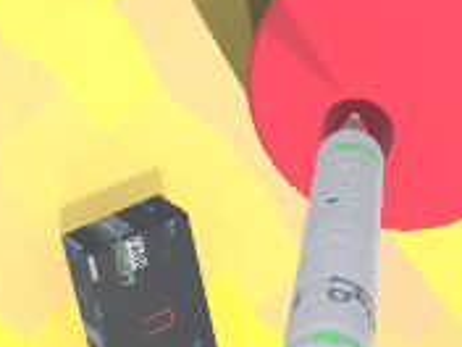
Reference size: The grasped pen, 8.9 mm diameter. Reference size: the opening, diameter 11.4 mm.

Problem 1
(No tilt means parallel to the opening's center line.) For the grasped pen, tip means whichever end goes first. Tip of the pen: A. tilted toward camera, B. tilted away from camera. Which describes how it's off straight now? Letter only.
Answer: B
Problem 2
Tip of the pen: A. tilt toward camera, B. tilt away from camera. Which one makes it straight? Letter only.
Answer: A
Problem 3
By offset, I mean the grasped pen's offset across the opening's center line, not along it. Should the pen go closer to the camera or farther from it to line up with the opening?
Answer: Farther
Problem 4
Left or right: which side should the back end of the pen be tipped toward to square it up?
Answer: Left
